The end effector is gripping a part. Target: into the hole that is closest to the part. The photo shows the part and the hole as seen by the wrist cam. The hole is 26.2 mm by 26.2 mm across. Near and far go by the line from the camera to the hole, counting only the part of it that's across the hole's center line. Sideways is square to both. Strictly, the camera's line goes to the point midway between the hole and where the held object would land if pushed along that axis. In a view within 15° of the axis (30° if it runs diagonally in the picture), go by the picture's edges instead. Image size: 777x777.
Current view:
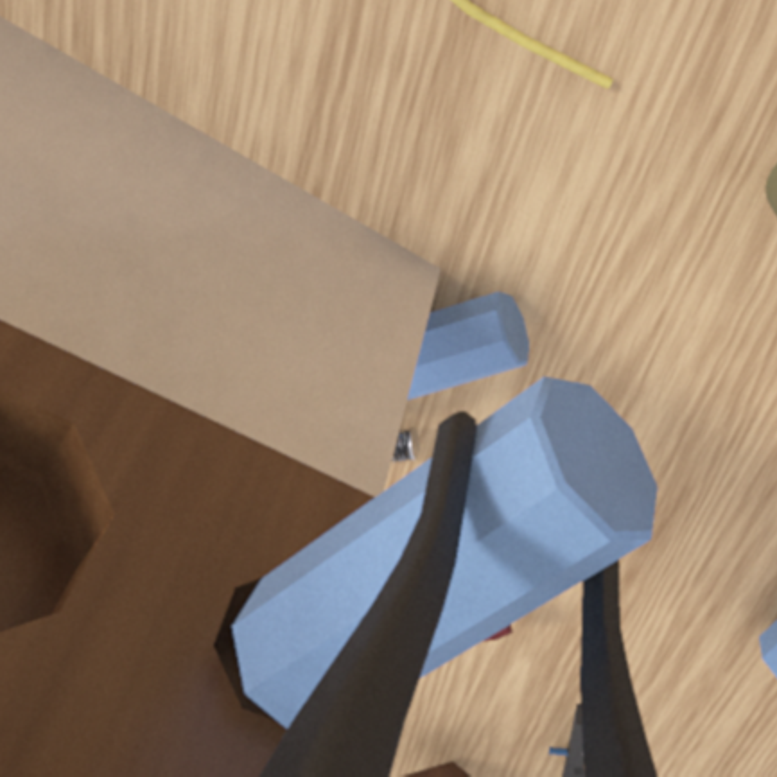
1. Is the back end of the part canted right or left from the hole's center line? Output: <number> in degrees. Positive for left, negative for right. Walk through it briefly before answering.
Tip at (300, 652)
50 mm back along its center line: (517, 509)
If it were straight, that would be at (462, 478)
The difference has a component of 62.1 px right
At about 7.0 px/mm, that's 62.1 / 7.0 = 8.9 mm
Its back end leans asin(8.9 / 50) = 10° that way, so its tip points left
=> -10
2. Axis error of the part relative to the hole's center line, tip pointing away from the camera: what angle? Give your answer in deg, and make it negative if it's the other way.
-5
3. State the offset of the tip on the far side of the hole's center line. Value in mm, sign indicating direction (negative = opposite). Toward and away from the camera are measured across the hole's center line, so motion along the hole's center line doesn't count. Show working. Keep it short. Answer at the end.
Tip at (300, 652), hole at (297, 645)
Gap along the axis ≈ 2.6 mm
Pushed straight in, it lands at (292, 659)
Its miss has a component of 13.5 px toward the camera
Scale that way ≈ 5.52 px/mm
Offset = 13.5 / 5.52 = 2.4 mm
=> -2.4
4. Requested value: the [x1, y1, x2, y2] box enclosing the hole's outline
[216, 570, 370, 728]
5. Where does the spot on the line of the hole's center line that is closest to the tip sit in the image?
(304, 637)
